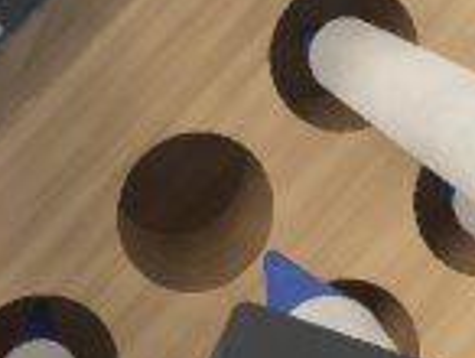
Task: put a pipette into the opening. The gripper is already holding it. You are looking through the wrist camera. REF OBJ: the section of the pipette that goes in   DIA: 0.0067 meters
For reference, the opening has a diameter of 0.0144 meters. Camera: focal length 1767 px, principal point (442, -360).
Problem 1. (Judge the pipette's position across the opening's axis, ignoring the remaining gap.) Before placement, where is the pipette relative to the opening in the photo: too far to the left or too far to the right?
It's too far to the right.
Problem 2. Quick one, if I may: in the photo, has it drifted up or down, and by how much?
Up, 2.0 mm
